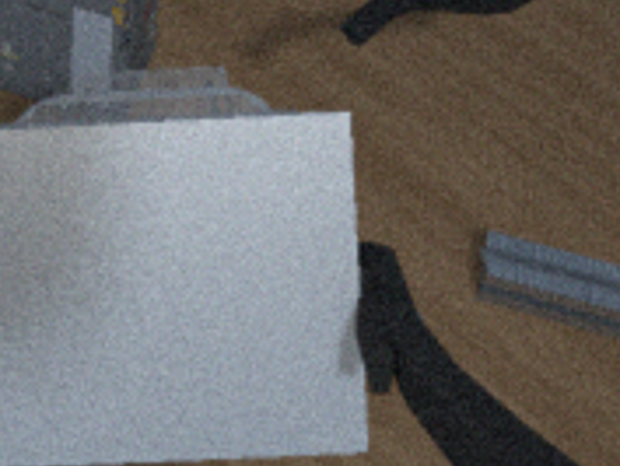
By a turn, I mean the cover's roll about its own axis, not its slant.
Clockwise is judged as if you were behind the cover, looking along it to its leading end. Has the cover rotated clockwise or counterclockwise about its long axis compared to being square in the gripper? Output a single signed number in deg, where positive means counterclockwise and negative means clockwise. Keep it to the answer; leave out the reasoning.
7.3

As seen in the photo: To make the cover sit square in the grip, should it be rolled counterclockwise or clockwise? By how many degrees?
Clockwise, 7.3°

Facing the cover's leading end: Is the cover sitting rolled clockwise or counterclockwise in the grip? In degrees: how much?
Clockwise, 7.3°

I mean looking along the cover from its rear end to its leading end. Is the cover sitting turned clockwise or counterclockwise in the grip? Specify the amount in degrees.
Counterclockwise, 7.3°
